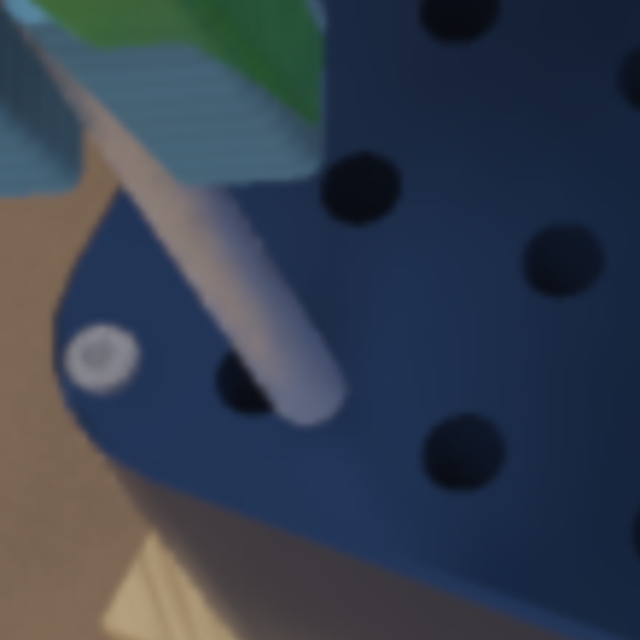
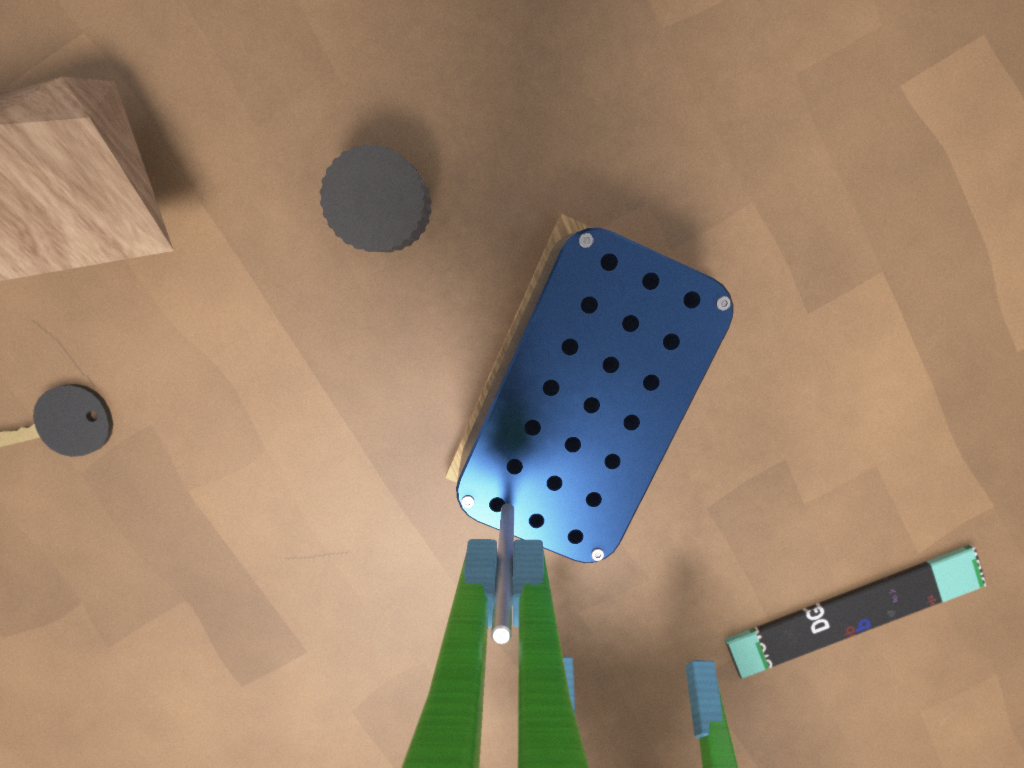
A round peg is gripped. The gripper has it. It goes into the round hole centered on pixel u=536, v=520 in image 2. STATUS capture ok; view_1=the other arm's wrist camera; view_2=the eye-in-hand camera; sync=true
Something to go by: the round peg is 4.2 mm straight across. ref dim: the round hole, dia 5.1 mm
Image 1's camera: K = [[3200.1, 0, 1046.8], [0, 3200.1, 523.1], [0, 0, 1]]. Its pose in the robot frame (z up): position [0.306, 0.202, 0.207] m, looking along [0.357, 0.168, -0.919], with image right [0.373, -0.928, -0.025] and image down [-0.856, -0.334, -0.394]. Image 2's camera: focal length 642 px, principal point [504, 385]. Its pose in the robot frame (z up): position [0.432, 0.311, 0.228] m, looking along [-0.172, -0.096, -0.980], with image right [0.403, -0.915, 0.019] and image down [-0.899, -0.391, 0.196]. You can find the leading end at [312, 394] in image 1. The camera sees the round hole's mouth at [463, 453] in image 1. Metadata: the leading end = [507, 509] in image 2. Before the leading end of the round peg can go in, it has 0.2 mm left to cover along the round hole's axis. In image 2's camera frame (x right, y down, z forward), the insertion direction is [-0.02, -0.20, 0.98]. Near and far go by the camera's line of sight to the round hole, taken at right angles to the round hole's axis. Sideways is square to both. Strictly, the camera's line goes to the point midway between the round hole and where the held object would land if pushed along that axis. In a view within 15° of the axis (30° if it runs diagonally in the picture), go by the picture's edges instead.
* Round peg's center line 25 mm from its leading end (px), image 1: [175, 185]
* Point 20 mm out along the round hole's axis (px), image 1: [390, 294]
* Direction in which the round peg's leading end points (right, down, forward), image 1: [0.07, 0.39, 0.92]
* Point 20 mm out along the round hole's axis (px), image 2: [541, 549]
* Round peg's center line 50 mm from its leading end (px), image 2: [503, 591]
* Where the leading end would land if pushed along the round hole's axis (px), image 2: [507, 508]
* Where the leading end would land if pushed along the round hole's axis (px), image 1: [313, 396]
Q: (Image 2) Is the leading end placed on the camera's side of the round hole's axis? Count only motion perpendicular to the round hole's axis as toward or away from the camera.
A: Yes
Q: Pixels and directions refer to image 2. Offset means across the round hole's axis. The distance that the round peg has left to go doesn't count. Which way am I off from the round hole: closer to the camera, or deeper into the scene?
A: Closer to the camera.
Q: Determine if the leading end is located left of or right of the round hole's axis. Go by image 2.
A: Left
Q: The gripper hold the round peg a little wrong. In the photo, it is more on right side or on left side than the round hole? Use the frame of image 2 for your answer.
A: Left side
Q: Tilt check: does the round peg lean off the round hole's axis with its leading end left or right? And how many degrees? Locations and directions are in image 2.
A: Right, 2°
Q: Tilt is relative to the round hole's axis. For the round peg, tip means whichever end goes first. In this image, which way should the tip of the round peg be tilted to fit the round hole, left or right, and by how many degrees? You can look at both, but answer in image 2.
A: Left, 2 degrees
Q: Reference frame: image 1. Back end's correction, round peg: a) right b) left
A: a
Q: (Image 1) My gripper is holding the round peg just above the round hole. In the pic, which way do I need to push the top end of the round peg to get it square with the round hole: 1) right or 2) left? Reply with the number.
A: 1
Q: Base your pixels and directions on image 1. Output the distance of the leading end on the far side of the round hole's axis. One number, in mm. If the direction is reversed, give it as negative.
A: 8
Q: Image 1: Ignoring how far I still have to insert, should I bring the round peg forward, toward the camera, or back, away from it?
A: I should bring it forward.
